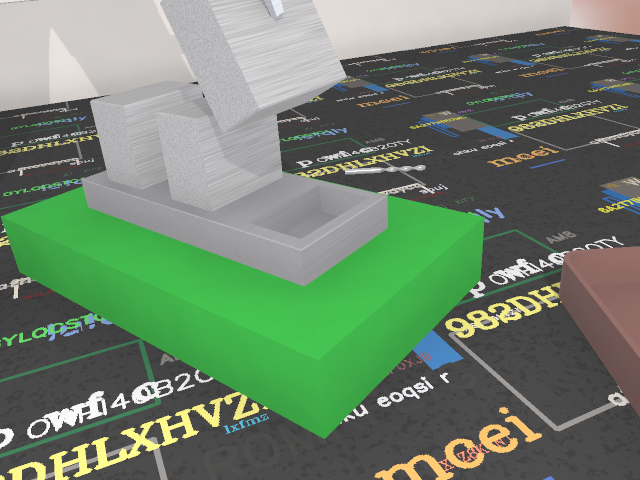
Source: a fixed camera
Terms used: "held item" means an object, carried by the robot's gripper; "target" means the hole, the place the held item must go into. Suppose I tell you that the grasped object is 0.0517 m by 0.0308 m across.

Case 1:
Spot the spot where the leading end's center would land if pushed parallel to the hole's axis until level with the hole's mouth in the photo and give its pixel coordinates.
[295, 210]
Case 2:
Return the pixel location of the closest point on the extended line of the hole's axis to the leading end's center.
[302, 104]
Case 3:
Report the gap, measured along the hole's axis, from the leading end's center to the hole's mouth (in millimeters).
50.3 mm
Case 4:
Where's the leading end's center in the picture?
[286, 105]
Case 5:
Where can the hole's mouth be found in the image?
[311, 209]
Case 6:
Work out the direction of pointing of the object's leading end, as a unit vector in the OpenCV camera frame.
[0.43, 0.90, 0.12]
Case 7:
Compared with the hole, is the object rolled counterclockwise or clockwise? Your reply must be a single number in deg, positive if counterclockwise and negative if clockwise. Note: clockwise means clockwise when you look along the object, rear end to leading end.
-6
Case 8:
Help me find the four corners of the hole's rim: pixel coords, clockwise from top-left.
[248, 222], [319, 185], [369, 196], [301, 239]
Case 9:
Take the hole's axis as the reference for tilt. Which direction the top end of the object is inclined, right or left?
It is inclined to the left.
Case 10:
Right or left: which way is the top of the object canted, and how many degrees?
Left, 21 degrees
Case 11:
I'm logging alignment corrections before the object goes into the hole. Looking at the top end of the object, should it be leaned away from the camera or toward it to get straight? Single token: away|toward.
toward
